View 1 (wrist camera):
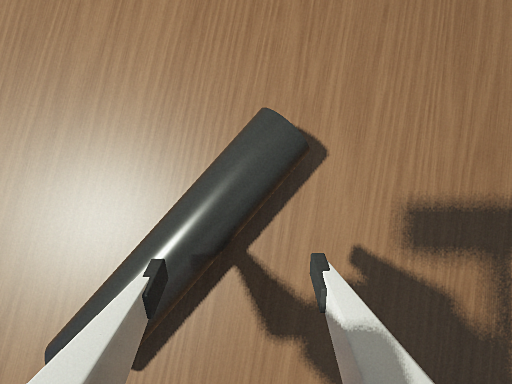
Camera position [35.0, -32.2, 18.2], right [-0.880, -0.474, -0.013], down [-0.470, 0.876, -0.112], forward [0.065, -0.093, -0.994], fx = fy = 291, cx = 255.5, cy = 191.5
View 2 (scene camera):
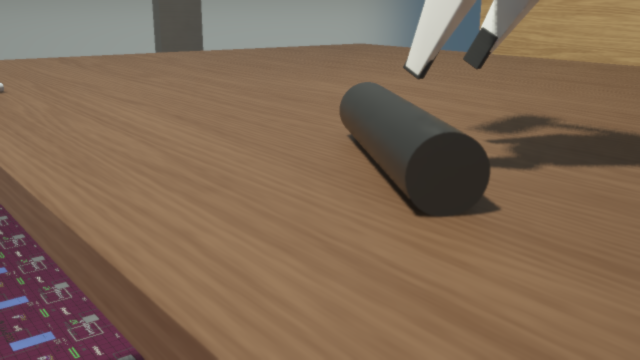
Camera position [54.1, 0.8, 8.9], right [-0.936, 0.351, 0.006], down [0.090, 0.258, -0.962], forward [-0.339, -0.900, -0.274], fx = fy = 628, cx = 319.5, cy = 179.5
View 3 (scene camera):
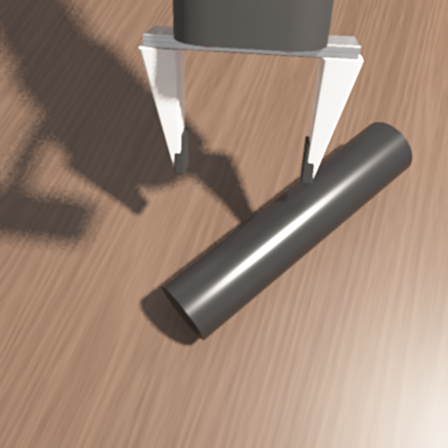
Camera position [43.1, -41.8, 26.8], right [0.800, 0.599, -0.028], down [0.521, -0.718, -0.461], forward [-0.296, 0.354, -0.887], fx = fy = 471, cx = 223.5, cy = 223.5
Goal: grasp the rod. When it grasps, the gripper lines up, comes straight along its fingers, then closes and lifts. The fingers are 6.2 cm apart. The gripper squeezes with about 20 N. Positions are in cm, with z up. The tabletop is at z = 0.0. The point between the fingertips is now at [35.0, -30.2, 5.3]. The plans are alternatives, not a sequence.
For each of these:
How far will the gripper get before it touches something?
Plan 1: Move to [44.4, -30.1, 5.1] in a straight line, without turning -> All the way
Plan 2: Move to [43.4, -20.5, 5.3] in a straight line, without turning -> All the way
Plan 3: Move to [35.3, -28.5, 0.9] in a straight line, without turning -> About 1.6 cm
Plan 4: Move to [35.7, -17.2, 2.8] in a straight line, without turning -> All the way
